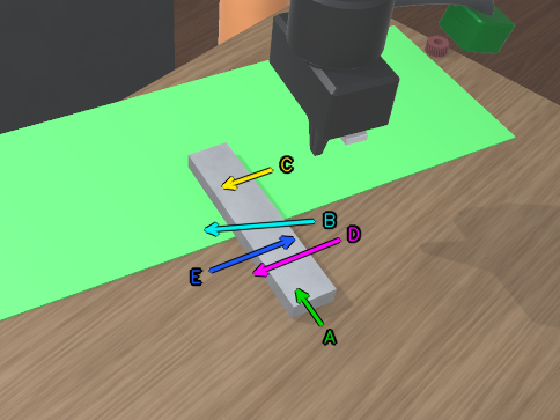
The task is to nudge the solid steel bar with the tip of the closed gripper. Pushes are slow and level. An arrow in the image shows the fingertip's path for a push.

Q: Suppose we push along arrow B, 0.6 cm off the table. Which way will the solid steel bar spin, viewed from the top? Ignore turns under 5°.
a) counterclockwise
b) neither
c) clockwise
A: c
